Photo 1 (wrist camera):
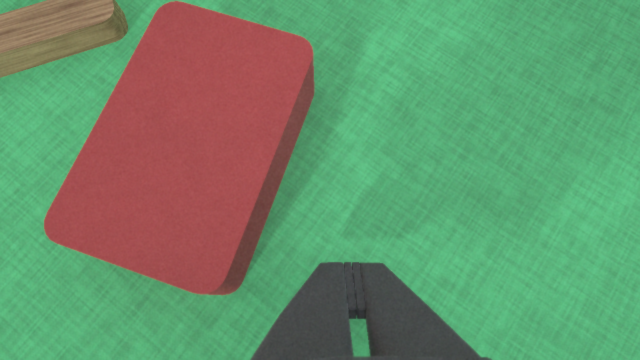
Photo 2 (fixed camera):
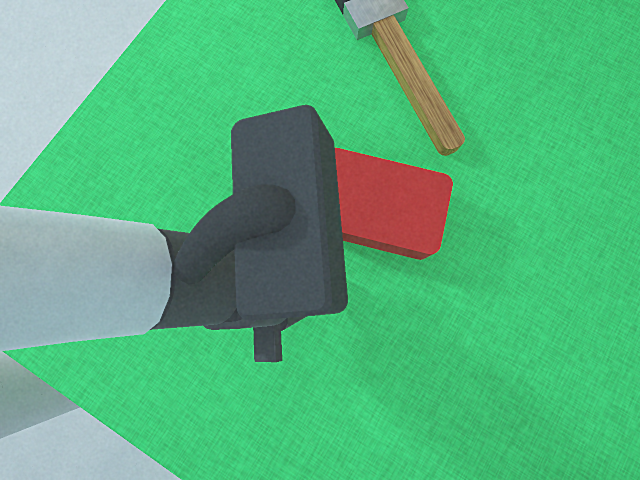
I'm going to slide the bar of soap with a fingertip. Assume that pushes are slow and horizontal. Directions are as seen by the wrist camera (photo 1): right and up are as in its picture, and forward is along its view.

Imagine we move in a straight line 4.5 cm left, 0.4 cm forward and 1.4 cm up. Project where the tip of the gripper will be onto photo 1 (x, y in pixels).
(220, 223)

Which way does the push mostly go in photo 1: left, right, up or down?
left

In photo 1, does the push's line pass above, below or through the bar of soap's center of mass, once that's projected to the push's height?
Below it

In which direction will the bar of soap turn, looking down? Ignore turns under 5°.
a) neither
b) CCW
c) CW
c

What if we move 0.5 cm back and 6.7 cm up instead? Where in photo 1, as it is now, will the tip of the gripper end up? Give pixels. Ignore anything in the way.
(352, 60)
